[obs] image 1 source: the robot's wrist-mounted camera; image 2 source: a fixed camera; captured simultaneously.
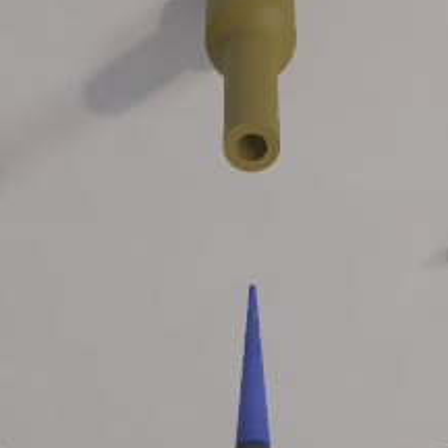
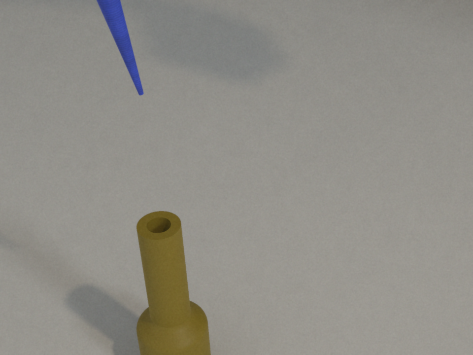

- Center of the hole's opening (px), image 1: (251, 147)
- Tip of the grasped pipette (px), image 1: (252, 286)
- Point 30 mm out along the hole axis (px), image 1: (252, 246)
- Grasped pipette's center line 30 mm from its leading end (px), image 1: (252, 430)
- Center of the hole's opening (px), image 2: (158, 225)
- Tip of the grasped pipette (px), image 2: (141, 93)
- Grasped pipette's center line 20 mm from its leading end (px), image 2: (115, 19)
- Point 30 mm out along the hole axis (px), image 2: (146, 132)
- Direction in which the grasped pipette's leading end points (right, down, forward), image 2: [0.21, 0.76, 0.61]
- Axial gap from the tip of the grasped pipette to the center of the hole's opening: 4.09 cm
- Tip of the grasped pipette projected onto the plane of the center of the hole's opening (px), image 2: (158, 224)
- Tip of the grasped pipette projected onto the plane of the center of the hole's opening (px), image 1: (251, 147)
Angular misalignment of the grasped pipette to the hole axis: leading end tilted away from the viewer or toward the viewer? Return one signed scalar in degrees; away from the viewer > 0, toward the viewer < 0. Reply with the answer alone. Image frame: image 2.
0.6
